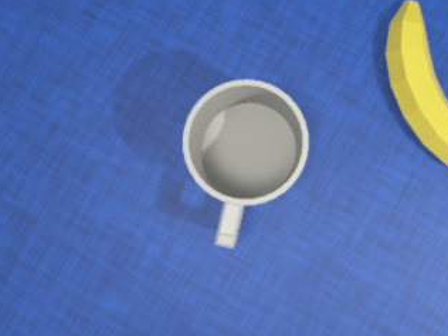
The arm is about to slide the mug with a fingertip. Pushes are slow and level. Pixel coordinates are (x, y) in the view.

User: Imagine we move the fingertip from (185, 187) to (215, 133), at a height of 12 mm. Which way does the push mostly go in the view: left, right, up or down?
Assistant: up

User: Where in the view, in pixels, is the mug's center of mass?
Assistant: (246, 155)

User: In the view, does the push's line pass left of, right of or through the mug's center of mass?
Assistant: Left of it

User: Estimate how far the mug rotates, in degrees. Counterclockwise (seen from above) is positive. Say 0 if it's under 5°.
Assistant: -29
